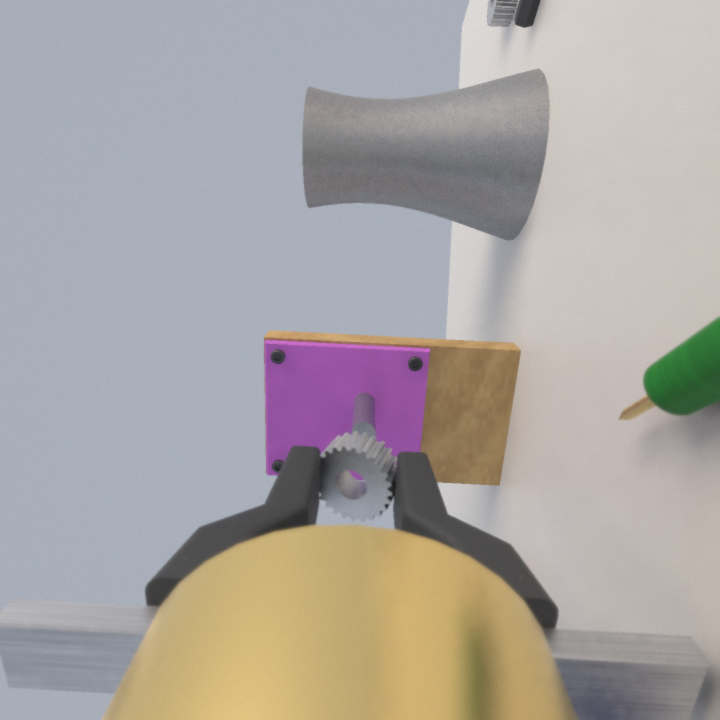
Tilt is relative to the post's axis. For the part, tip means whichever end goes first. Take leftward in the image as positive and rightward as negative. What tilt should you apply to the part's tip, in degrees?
19°
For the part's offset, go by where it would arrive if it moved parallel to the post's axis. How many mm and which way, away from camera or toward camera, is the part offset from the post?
2 mm toward the camera.
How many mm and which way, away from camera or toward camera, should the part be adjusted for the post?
2 mm away from the camera.
